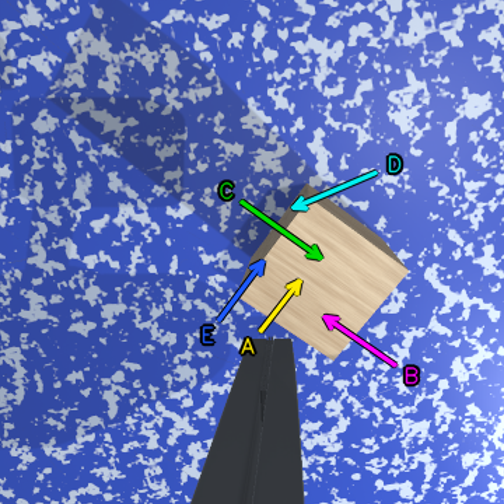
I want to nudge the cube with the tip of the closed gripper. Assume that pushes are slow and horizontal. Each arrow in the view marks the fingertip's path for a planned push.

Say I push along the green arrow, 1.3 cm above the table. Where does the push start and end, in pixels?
From [241, 202] to [320, 257]

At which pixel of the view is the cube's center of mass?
[318, 263]

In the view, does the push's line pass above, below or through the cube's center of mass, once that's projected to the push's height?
Through it

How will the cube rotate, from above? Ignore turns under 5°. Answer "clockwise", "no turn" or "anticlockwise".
no turn
